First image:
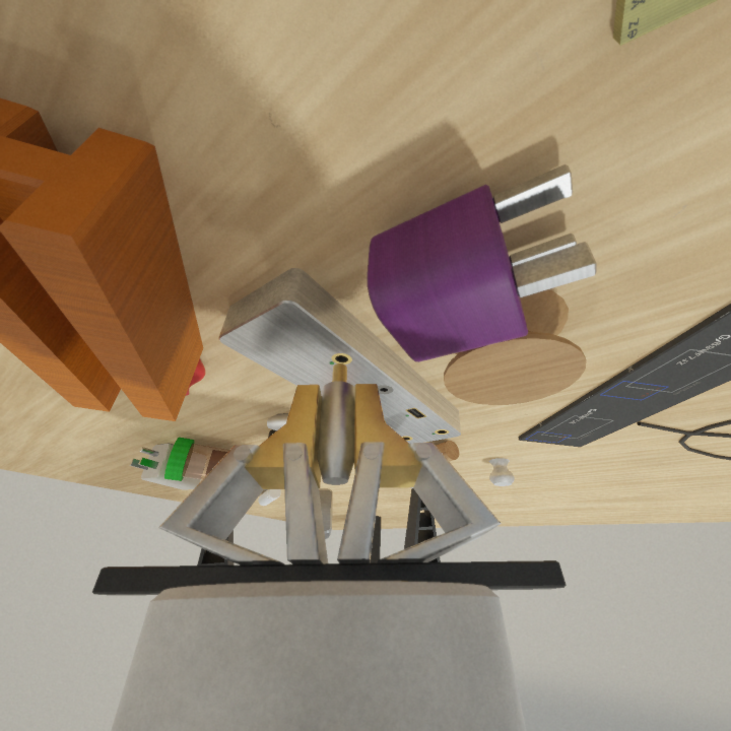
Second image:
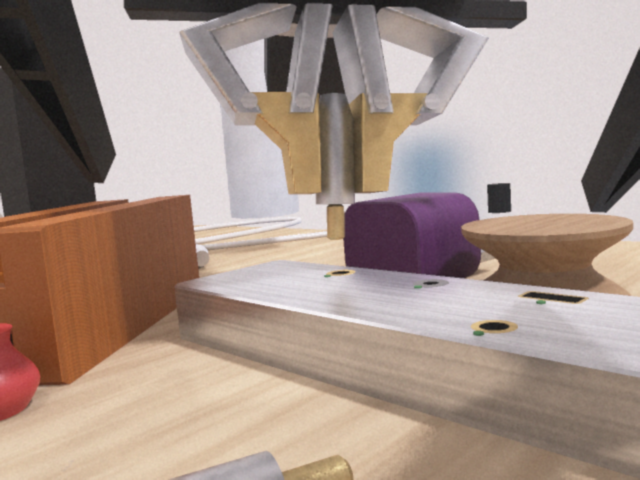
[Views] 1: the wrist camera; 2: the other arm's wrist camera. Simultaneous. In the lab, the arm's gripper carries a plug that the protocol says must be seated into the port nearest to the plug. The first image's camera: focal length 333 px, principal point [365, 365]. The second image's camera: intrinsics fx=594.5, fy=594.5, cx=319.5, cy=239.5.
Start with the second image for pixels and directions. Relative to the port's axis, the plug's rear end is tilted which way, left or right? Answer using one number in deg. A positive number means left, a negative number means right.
-3

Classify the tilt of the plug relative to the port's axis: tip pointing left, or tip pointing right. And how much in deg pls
3° left

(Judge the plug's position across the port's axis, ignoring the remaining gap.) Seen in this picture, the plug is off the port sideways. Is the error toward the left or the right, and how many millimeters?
Toward the left, 1 mm

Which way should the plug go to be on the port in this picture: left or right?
right

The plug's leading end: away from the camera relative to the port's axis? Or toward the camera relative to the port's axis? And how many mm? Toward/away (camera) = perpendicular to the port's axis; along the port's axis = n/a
9 mm away

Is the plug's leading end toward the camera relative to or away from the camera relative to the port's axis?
away

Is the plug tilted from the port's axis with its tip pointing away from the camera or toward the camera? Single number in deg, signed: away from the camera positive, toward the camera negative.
-5
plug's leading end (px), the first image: [340, 366]
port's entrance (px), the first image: [341, 359]
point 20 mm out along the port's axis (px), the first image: [336, 401]
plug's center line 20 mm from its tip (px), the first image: [338, 411]
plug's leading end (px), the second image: [335, 239]
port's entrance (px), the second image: [340, 272]
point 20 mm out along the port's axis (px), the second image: [335, 206]
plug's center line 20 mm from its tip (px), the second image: [334, 174]
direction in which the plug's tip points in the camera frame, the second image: [0.02, 1.00, 0.05]
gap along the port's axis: 9 mm
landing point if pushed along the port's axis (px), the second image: [338, 267]
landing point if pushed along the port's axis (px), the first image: [342, 347]
